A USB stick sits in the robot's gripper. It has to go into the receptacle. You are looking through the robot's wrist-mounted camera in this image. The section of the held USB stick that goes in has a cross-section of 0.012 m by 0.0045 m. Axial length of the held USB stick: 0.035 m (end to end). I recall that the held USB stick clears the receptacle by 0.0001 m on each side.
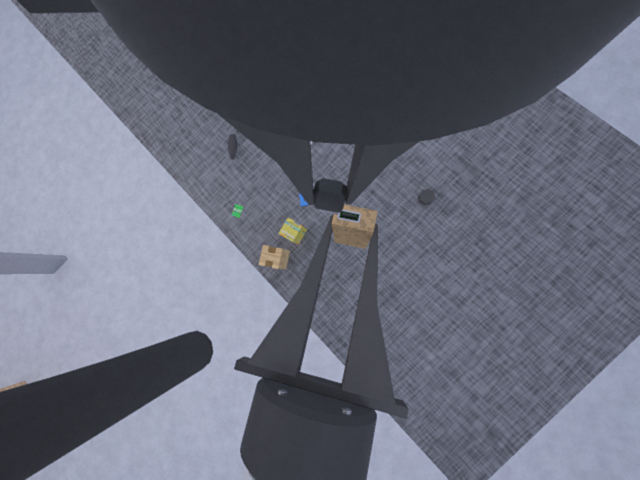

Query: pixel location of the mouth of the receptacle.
[349, 215]
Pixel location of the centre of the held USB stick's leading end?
[328, 209]
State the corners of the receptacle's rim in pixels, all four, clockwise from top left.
[340, 210], [359, 214], [358, 221], [338, 217]
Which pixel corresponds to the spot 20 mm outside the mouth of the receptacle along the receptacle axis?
[350, 205]
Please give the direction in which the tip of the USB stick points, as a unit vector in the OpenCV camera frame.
[0.00, 0.21, 0.98]
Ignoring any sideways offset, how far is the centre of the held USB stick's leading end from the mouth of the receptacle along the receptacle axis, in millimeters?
9.8 mm
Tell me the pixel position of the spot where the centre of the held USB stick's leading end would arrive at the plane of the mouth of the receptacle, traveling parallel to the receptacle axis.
[329, 214]
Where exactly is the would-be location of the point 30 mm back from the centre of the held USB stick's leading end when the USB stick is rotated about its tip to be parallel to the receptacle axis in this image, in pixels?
[325, 190]
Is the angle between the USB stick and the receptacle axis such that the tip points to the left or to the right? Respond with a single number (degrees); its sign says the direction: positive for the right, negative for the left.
-5
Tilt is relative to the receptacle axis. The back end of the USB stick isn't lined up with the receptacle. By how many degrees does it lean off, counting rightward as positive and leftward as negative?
+5°
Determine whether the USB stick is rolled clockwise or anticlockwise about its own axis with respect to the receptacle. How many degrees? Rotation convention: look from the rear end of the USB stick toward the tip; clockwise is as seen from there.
anticlockwise, 2 degrees
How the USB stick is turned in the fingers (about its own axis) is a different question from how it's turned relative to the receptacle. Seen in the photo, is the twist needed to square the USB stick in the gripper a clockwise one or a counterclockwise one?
It's a counterclockwise twist.
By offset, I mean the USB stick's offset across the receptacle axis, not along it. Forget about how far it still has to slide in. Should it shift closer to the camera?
Yes
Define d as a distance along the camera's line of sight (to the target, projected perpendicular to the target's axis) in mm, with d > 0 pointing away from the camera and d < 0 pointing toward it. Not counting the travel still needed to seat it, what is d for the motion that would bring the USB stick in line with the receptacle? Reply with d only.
-1.5
